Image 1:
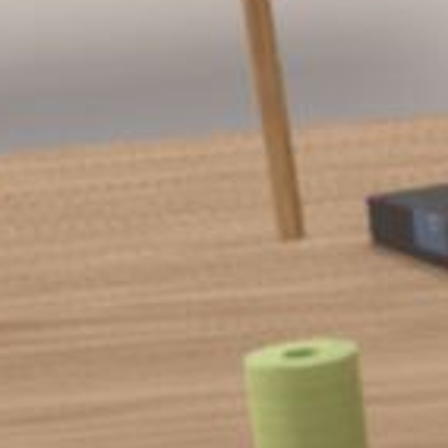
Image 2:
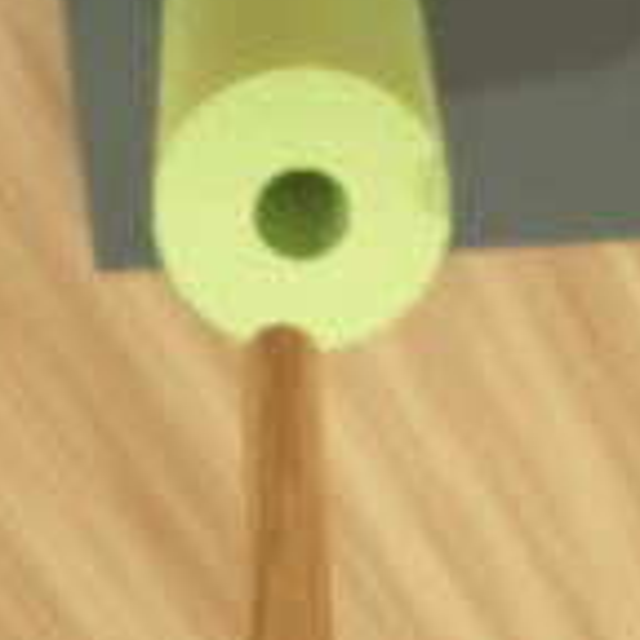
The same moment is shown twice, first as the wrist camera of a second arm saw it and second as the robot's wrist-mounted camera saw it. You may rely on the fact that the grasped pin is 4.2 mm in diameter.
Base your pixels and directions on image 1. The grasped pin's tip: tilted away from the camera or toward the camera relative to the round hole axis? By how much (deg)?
Toward, 1 degree
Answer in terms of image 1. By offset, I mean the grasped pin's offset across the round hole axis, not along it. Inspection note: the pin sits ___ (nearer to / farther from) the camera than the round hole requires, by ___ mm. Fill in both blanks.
Farther from, 1.3 mm
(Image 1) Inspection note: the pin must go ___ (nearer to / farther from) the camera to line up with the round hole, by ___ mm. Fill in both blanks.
Nearer to, 1.3 mm
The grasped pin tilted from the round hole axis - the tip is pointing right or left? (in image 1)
Right
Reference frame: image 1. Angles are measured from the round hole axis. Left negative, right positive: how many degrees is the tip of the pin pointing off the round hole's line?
2°
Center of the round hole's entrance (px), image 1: [300, 353]
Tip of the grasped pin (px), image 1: [292, 239]
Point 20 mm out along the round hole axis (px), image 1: [284, 224]
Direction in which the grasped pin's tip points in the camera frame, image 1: [0.12, 0.96, 0.24]
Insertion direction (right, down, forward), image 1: [0.09, 0.96, 0.26]
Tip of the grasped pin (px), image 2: [281, 358]
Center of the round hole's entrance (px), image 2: [302, 215]
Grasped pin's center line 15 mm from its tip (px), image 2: [285, 515]
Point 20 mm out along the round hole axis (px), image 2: [310, 380]
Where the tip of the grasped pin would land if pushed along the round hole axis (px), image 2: [276, 217]
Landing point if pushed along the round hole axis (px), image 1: [305, 350]
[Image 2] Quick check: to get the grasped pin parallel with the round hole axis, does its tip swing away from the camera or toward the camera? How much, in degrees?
Away, 2 degrees
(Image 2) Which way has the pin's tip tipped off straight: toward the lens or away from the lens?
Toward the lens, by 2°.
